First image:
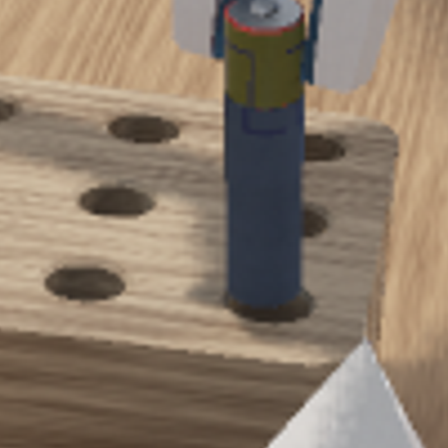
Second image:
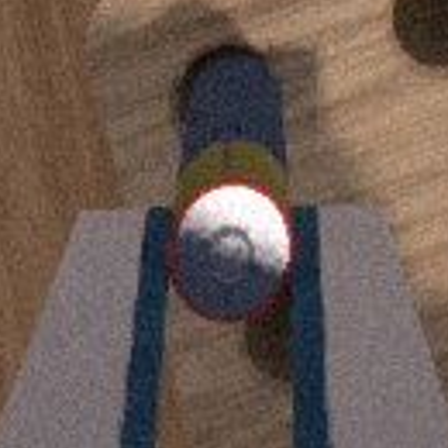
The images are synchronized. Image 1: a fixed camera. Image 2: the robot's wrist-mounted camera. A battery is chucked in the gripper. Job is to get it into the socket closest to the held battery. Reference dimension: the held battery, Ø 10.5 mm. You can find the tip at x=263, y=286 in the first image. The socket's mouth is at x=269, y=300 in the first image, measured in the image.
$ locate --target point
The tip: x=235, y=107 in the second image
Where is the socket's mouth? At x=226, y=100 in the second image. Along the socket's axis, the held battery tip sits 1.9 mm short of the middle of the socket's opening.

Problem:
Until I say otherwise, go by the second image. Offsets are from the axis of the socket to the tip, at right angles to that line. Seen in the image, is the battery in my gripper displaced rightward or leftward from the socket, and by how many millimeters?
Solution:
Rightward, 1.0 mm
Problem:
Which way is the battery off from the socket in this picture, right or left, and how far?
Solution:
Right, 1.0 mm
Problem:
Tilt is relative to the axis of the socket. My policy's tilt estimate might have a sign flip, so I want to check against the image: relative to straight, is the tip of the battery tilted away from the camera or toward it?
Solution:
The tip is tilted away from the camera.
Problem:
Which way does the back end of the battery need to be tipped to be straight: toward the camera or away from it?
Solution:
The back end needs to be tipped away from the camera.
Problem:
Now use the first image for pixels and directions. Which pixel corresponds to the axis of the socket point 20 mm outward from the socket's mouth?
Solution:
x=279, y=170
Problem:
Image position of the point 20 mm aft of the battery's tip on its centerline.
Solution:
x=264, y=165
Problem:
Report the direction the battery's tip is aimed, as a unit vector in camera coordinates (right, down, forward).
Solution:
[-0.01, 0.85, 0.53]
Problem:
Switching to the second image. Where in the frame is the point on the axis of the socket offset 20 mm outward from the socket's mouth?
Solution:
x=222, y=187
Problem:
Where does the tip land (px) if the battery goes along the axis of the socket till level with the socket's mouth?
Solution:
x=235, y=99
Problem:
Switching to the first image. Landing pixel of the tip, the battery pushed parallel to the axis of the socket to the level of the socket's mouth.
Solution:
x=262, y=298
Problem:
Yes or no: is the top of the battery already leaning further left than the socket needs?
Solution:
yes
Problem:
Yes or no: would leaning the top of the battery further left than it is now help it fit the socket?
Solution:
no
